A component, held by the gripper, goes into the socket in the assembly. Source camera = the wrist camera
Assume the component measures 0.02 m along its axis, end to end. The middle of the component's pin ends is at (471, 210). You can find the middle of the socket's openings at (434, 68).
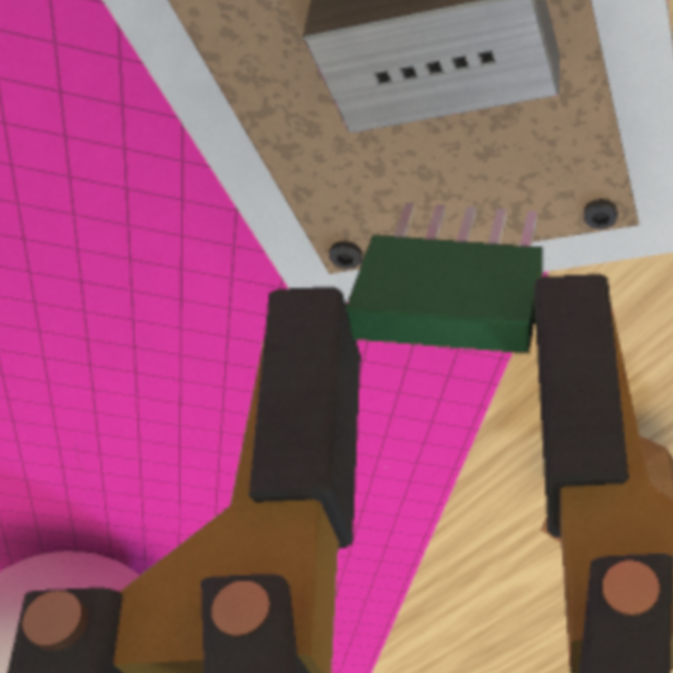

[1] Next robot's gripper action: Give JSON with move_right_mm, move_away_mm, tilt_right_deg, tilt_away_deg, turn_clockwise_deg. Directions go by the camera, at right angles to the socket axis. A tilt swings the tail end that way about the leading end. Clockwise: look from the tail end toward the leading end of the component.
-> {"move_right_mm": -5.8, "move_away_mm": 2.3, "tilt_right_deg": 7, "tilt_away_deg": 7, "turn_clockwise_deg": -12}
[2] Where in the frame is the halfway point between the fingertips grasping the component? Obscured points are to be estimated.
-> (444, 317)
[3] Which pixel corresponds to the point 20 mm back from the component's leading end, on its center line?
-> (438, 330)
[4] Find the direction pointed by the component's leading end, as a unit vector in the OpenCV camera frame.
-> [0.12, -0.74, 0.66]
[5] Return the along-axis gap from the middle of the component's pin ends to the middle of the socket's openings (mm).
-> 27.1 mm
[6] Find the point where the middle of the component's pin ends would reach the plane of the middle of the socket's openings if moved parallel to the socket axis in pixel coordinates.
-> (481, 58)
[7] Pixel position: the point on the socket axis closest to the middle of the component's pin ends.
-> (418, 219)
